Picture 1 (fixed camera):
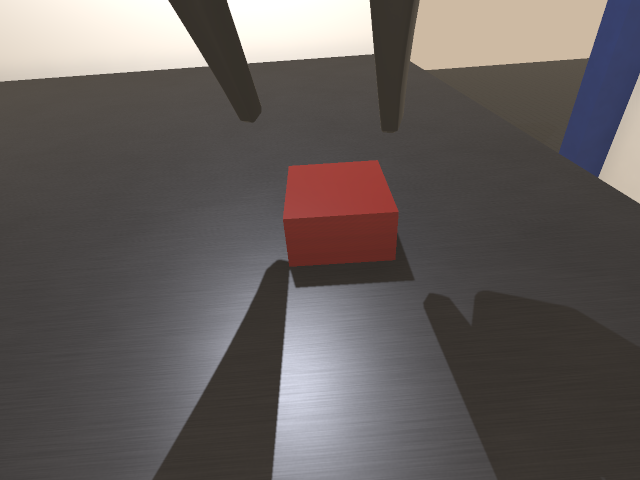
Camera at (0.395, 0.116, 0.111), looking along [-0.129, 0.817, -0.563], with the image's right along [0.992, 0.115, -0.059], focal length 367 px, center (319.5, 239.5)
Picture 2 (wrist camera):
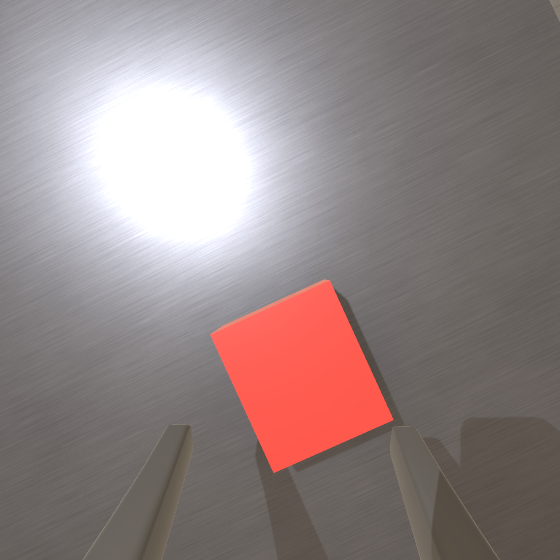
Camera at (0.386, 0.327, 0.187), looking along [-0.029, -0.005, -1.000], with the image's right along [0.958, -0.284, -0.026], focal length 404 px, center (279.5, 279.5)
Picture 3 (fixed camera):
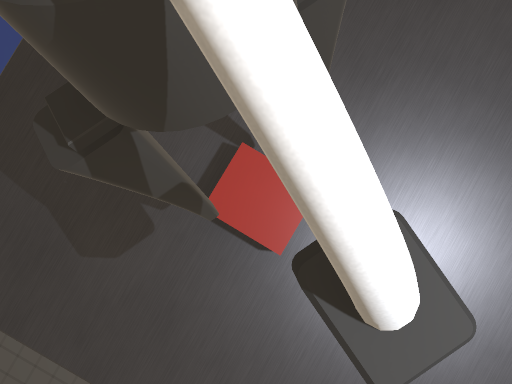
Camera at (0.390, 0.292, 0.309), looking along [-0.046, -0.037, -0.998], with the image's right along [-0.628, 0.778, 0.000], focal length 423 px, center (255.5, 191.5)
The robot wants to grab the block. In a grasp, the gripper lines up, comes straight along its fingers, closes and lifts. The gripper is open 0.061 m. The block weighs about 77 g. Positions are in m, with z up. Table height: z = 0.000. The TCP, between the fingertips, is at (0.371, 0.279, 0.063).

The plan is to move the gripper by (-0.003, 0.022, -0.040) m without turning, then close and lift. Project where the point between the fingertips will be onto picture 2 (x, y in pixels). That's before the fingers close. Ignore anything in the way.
(268, 348)

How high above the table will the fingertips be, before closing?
0.023 m

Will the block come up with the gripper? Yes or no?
No

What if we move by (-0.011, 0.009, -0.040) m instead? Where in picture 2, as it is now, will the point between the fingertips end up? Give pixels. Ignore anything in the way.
(258, 383)

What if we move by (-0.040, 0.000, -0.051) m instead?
(201, 415)

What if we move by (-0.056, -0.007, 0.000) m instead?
(124, 508)

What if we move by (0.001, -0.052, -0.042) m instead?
(328, 518)
